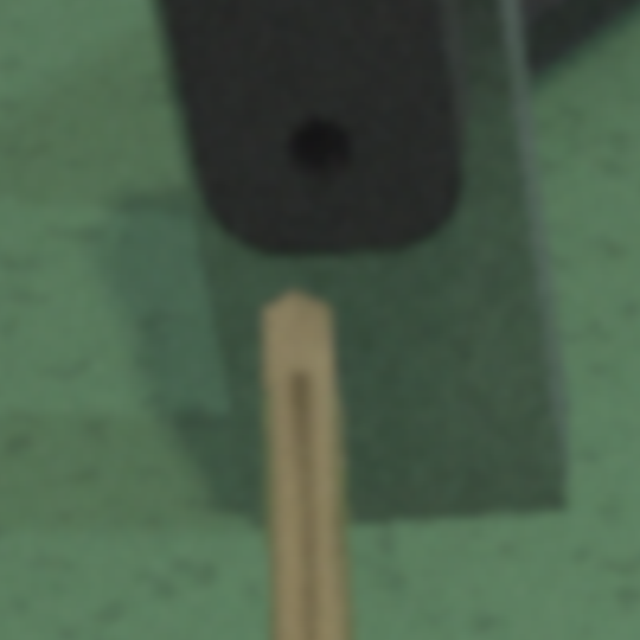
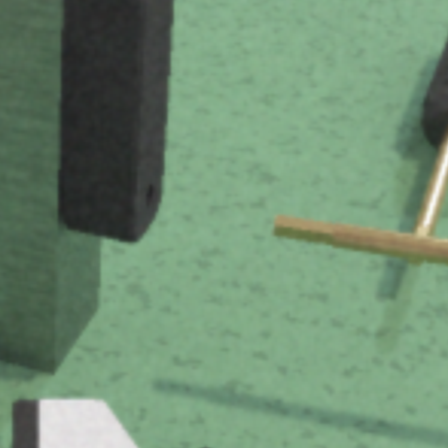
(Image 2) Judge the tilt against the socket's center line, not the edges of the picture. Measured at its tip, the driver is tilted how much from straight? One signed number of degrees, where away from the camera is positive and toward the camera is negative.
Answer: -5°
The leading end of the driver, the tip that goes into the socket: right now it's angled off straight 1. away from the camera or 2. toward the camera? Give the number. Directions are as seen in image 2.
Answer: 2
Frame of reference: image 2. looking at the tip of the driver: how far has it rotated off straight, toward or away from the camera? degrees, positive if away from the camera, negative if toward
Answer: -5°
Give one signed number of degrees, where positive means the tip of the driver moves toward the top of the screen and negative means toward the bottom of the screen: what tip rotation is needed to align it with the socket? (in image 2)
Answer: 3
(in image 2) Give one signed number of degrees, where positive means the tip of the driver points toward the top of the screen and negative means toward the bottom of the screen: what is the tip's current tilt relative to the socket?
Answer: -3
